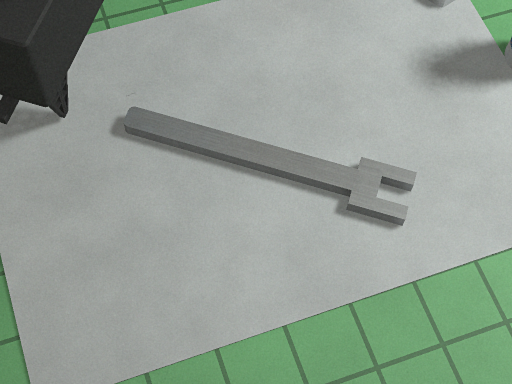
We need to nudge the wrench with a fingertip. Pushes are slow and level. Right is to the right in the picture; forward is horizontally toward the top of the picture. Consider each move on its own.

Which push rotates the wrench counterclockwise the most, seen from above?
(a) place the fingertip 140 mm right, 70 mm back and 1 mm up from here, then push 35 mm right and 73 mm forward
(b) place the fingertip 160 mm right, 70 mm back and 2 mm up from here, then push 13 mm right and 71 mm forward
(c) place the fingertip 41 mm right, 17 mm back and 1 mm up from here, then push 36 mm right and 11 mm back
(b)
